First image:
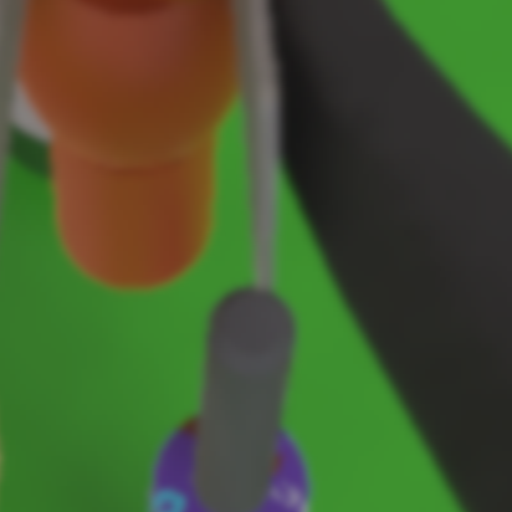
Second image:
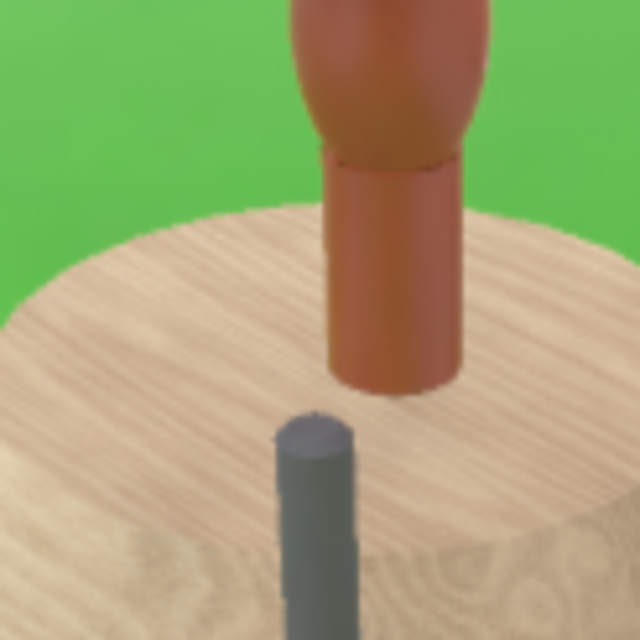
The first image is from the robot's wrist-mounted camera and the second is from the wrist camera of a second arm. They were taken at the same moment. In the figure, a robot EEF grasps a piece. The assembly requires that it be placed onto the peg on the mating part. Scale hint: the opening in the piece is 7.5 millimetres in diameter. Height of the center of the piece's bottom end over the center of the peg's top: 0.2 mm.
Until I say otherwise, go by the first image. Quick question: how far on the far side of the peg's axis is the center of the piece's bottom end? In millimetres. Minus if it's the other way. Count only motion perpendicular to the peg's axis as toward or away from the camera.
7.6
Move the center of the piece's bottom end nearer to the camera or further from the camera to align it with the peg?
nearer
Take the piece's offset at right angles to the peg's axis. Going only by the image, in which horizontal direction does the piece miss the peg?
Leftward
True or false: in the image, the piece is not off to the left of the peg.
False
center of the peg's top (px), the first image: [252, 324]
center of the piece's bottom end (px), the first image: [135, 215]
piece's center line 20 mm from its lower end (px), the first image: [133, 99]
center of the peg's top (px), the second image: [314, 425]
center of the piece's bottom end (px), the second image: [394, 366]
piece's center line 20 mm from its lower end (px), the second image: [392, 155]
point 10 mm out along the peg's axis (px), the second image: [309, 321]
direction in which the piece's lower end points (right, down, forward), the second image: [-0.03, 0.82, 0.57]
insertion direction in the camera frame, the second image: [-0.03, 0.81, 0.58]
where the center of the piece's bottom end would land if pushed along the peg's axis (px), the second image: [394, 368]
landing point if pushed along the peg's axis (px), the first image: [135, 217]
